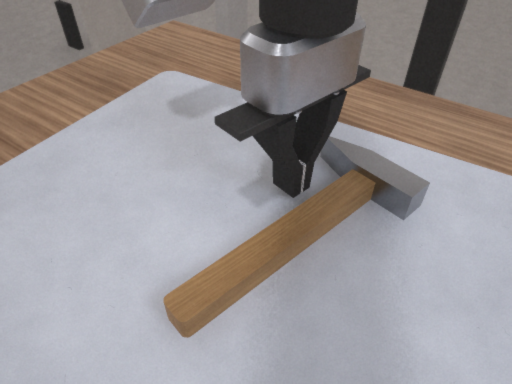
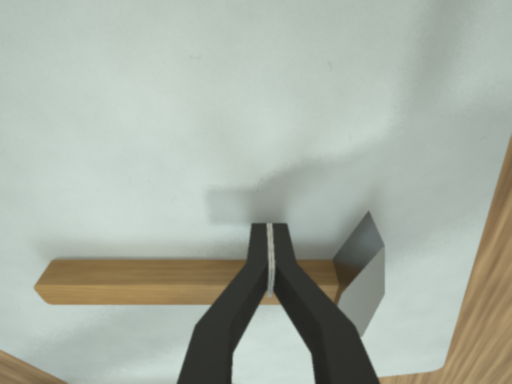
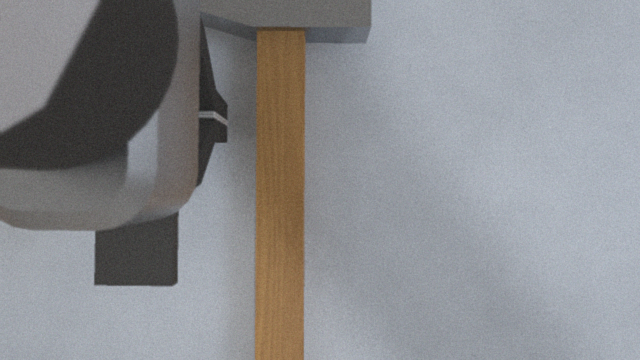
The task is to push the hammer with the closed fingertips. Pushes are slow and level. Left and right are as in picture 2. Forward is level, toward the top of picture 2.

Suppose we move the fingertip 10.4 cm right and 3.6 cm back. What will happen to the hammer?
It slides, and turns clockwise by about 65° (seen from above).

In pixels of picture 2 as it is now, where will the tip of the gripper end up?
(438, 278)

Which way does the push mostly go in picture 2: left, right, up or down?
right

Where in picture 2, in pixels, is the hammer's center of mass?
(334, 288)

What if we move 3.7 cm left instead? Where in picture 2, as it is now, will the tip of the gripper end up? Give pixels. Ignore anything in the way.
(197, 238)
